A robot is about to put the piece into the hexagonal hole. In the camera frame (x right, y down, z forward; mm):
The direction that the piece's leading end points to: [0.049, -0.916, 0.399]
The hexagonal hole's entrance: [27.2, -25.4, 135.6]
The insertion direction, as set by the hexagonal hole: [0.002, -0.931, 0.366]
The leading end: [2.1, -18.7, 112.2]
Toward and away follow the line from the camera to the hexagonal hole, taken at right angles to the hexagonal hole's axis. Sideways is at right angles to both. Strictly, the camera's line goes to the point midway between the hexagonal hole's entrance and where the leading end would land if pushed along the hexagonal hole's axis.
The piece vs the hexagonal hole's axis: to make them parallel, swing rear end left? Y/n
no

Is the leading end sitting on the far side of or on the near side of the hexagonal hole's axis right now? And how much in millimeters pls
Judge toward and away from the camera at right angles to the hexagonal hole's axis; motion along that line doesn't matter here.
22.5 mm to the near side

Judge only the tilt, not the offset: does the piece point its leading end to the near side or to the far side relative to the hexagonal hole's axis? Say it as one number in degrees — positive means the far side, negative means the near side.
2

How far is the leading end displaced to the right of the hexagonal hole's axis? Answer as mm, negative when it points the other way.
-22.3
